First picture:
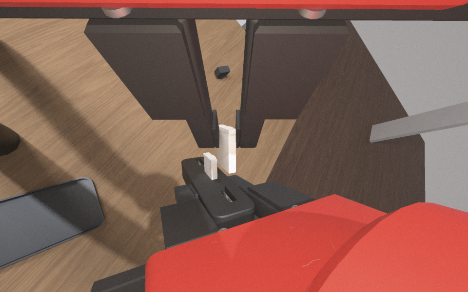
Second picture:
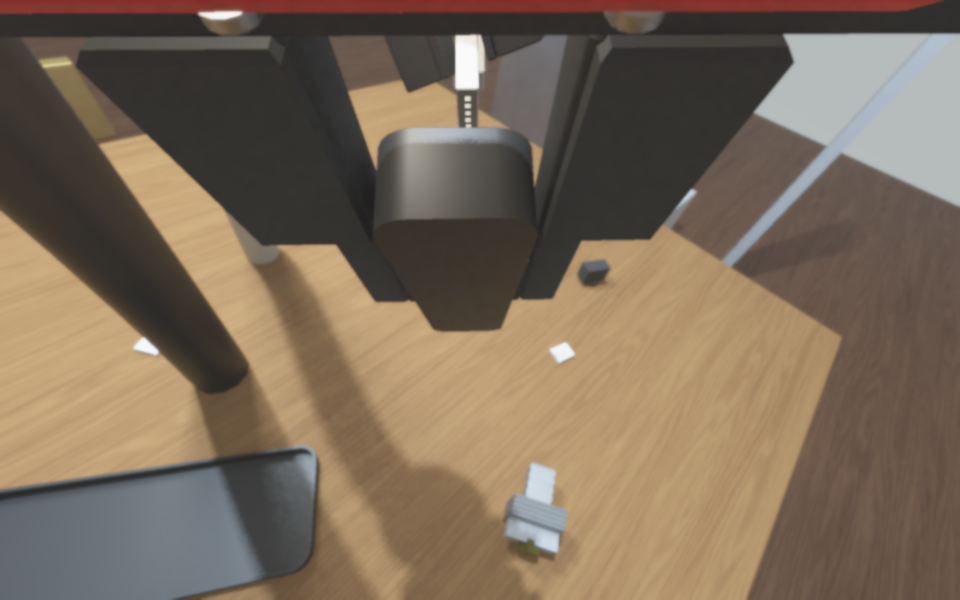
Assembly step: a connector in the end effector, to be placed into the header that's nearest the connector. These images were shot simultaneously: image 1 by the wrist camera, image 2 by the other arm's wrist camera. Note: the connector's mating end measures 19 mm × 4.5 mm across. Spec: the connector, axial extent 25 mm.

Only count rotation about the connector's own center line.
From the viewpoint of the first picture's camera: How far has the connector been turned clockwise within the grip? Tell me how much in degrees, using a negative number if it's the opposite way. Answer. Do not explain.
-25
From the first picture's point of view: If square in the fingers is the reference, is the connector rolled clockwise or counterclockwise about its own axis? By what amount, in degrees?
25° counterclockwise
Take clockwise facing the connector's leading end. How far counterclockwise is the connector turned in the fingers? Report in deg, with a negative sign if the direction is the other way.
-25
